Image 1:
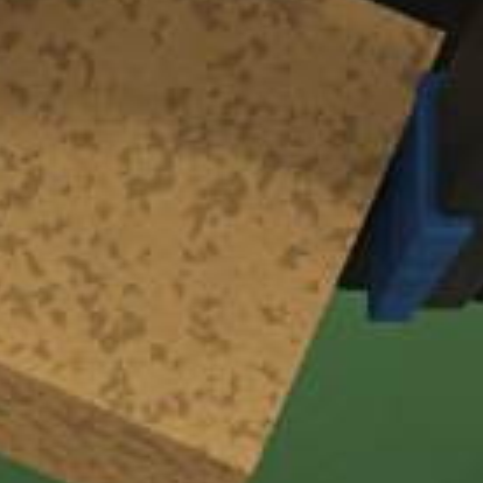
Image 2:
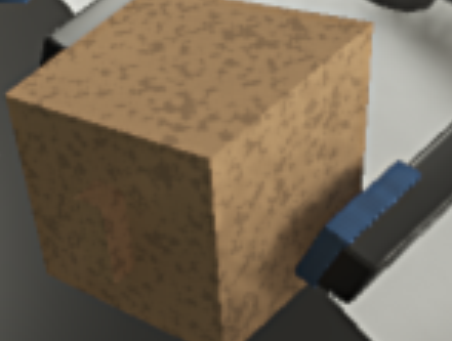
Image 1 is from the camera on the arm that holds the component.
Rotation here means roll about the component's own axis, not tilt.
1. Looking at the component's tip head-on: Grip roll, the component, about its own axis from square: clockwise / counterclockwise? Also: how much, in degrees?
counterclockwise, 23.7°
